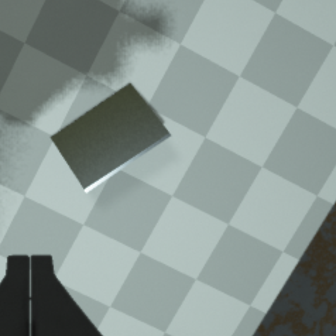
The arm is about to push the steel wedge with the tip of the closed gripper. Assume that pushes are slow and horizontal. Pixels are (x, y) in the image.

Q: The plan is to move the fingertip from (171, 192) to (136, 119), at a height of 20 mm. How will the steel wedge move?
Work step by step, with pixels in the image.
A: In the image, it goes mostly up.
The center of mass is at (111, 142).
The push's line passes right of the center of mass.
Pushing up, right of the center of mass, turns it counterclockwise.
Answer: It slides, and turns counterclockwise by about 40° (seen from above).
